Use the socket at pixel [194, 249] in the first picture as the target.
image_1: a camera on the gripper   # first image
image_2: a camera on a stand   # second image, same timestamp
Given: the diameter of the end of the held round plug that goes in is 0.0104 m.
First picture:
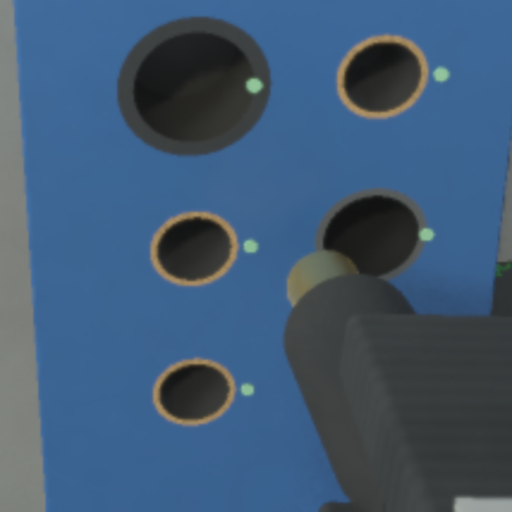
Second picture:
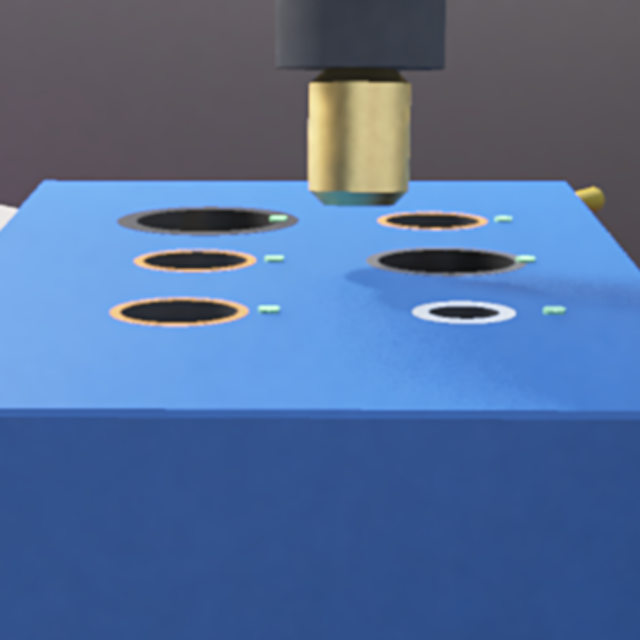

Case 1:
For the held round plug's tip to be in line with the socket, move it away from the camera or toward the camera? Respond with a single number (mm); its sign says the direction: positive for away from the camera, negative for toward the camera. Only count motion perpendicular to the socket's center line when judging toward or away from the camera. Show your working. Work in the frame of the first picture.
The first picture: tip at (319, 278), socket at (194, 249)
The second picture: tip at (358, 205), socket at (195, 260)
Let g be the gap along the axis, d the offset away from the first picture's camera, and s the offset to the right in the first picture
s ≈ 15.8 mm
In the first picture it looks 8.0 mm out along the axis: 0.6 g + 0.8 d - 0.07 s = 8.0
In the second picture it looks 5.6 mm out along the axis: 0.98 g - 0.17 d + 0.04 s = 5.6
Solving: g = 6.2 mm, d = 6.7 mm
So: -6.7
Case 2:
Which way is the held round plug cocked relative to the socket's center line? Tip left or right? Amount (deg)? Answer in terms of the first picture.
left, 2°
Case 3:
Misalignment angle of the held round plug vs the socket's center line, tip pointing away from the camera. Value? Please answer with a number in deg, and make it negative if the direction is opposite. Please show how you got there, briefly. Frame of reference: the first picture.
Tip at (319, 278)
10 mm back along its center line: (340, 317)
If it were straight, that would be at (339, 325)
The difference has a component of 6.9 px toward the camera
At about 6.0 px/mm, that's 6.9 / 6.0 = 1.2 mm
Its tail end leans asin(1.2 / 10) = 7° that way, so its tip points away from the camera
So: 7
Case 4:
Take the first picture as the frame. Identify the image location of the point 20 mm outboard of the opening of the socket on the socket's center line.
(217, 342)
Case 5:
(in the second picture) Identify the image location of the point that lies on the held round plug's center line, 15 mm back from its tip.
(360, 58)
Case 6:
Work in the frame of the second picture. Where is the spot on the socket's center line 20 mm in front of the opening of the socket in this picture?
(193, 69)
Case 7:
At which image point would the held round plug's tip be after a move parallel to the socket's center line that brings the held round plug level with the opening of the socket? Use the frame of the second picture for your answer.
(357, 264)
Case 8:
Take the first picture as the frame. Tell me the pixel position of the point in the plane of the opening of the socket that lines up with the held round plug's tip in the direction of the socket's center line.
(308, 252)
